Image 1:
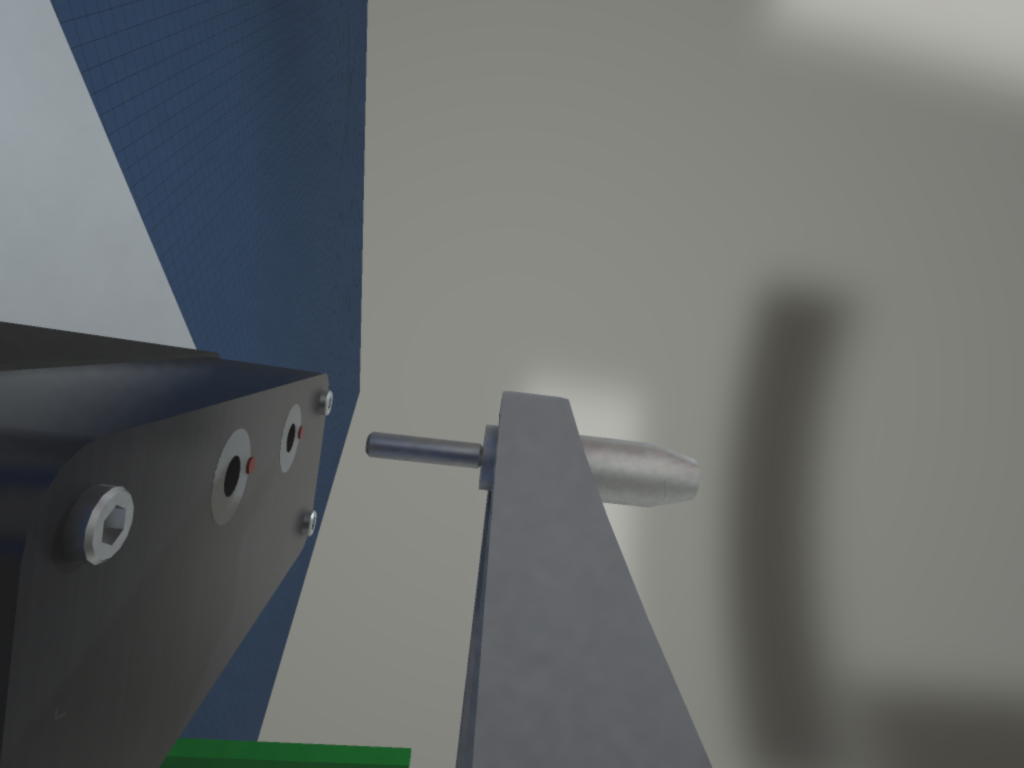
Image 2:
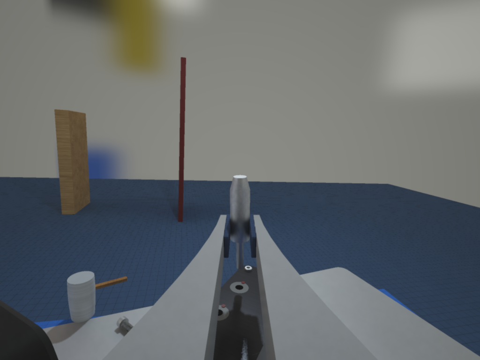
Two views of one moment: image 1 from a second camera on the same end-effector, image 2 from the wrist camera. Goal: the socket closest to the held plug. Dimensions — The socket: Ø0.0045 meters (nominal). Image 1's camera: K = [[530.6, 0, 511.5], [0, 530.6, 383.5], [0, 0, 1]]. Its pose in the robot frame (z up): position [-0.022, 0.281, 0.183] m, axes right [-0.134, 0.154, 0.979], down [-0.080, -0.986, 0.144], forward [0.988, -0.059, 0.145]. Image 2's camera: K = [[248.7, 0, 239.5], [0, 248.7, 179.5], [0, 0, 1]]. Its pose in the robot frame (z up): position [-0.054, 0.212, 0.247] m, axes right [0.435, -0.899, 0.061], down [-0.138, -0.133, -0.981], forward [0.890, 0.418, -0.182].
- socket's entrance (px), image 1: [290, 437]
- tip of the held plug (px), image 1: [367, 443]
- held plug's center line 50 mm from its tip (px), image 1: [678, 478]
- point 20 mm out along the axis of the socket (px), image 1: [422, 454]
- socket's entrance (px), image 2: [239, 287]
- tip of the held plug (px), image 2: [240, 268]
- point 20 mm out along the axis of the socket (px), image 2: [241, 254]
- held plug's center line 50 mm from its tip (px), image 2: [240, 180]
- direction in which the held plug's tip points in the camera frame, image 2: [0.00, 0.97, 0.24]
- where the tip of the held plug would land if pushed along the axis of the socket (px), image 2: [238, 286]
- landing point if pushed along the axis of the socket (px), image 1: [291, 434]
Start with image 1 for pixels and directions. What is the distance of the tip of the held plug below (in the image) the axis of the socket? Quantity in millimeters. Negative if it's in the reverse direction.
-0.6
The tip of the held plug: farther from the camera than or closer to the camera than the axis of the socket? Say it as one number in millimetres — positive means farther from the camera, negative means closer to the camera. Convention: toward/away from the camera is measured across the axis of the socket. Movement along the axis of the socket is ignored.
0.2
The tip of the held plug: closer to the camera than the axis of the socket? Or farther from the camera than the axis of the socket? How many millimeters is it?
farther, 0.2 mm
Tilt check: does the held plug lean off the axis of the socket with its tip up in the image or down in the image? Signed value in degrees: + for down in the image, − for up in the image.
1
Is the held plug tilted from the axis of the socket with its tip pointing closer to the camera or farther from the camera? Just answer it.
farther
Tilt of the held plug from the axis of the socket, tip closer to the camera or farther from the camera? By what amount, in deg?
farther, 5°
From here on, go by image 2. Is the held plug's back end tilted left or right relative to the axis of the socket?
left
